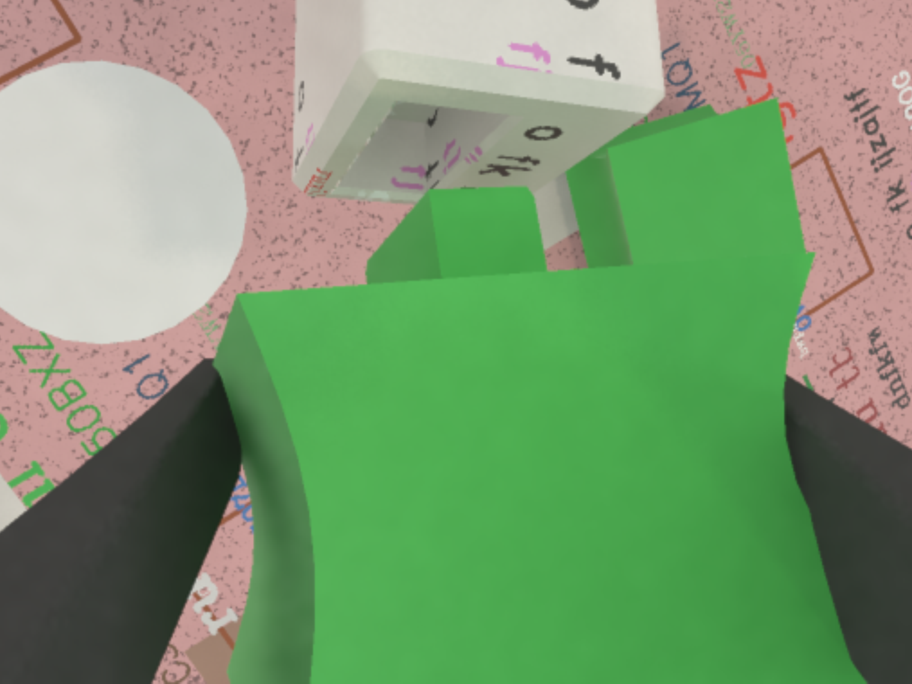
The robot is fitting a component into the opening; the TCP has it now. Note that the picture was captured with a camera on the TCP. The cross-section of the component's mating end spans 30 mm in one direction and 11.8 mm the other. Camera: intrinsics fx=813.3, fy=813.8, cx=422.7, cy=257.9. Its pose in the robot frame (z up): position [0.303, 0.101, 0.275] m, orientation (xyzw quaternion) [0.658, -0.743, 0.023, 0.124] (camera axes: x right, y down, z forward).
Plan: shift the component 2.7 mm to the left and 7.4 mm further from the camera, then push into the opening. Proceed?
Not yet. Tilt the component's back end 7° to the left, pivoting on its leading end. Then make that move, and slide it straight in.

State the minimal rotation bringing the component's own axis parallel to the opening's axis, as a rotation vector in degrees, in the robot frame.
[-3, -1, -6]

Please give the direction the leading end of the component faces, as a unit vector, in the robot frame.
[0.92, -0.04, -0.38]

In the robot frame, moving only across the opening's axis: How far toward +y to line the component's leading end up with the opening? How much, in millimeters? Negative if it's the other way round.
1.4

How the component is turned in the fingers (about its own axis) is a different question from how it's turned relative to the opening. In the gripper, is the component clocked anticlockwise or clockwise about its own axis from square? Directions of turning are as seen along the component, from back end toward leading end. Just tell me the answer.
Clockwise

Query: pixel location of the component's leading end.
[437, 227]

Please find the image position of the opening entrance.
[415, 160]

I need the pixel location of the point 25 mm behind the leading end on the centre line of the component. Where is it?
[468, 434]

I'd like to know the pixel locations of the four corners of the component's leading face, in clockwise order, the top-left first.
[428, 189], [526, 185], [444, 255], [367, 260]

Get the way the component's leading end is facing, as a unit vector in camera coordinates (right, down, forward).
[-0.14, -0.96, 0.23]

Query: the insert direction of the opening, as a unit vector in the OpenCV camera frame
[-0.02, -0.97, 0.24]

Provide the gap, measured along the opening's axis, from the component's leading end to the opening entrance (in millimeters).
11.6

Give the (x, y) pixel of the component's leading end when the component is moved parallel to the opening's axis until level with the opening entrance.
[435, 138]

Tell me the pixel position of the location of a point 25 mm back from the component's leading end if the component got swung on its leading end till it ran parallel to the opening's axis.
[443, 436]
